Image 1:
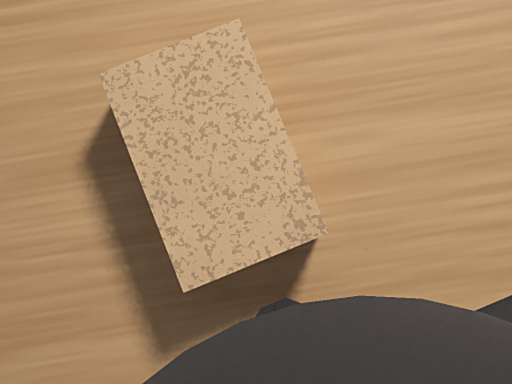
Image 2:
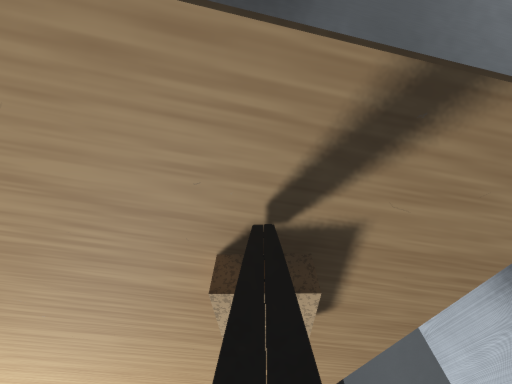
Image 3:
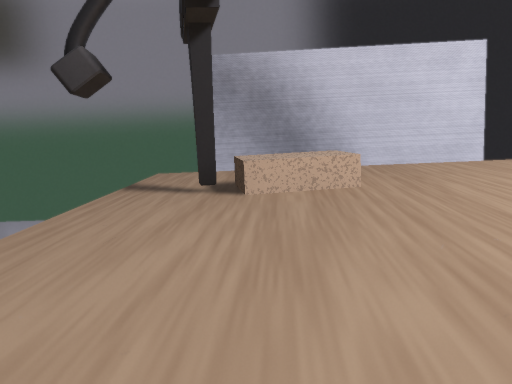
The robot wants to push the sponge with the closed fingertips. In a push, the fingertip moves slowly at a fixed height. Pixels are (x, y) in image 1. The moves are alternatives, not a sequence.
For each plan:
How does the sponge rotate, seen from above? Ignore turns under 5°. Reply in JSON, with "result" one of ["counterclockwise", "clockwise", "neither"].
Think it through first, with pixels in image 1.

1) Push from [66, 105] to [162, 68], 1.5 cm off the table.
Center of mass: [214, 157]
Looking along the push, its line passes 4.3 cm left of the center of mass.
Pushing on the left turns it clockwise.
Answer: {"result": "clockwise"}

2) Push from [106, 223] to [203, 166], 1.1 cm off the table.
Center of mass: [214, 157]
Looking along the push, its line passes 0.1 cm right of the center of mass.
That leaves almost no lever to turn it.
Answer: {"result": "neither"}

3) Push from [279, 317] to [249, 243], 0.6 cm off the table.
Center of mass: [214, 157]
The line of the push goes through the center of mass.
That leaves almost no lever to turn it.
Answer: {"result": "neither"}

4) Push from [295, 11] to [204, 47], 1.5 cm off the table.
Center of mass: [214, 157]
Looking along the push, its line passes 4.5 cm right of the center of mass.
Pushing on the right turns it counterclockwise.
Answer: {"result": "counterclockwise"}

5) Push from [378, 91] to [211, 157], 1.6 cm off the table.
Center of mass: [214, 157]
The line of the push goes through the center of mass.
That leaves almost no lever to turn it.
Answer: {"result": "neither"}

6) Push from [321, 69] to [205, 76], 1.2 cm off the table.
Center of mass: [214, 157]
Looking along the push, its line passes 3.5 cm right of the center of mass.
Pushing on the right turns it counterclockwise.
Answer: {"result": "counterclockwise"}

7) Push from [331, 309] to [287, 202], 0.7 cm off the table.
Center of mass: [214, 157]
Looking along the push, its line passes 2.2 cm right of the center of mass.
Pushing on the right turns it counterclockwise.
Answer: {"result": "counterclockwise"}

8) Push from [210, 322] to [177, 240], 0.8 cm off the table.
Center of mass: [214, 157]
Looking along the push, its line passes 2.8 cm left of the center of mass.
Pushing on the left turns it clockwise.
Answer: {"result": "clockwise"}
